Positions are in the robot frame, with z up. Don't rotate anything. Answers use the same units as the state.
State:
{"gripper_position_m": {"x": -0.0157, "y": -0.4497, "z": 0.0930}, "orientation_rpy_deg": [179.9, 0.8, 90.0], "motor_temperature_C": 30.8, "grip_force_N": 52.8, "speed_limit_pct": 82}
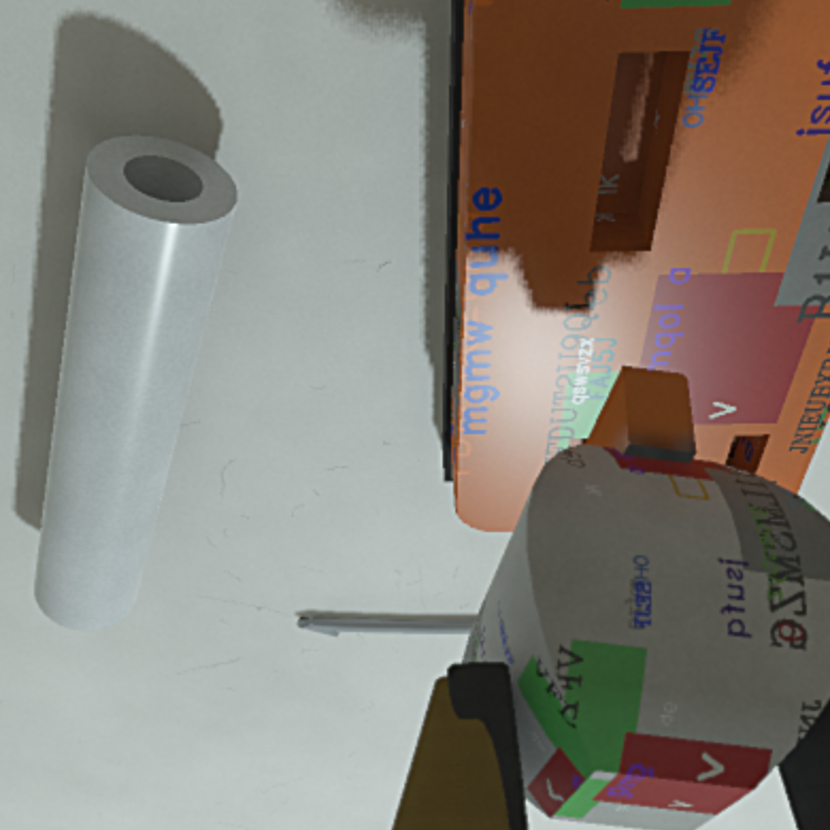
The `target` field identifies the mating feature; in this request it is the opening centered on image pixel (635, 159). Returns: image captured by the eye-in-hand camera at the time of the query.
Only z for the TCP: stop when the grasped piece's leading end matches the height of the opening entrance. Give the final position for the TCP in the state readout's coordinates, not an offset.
{"x": -0.0157, "y": -0.4497, "z": 0.0688}
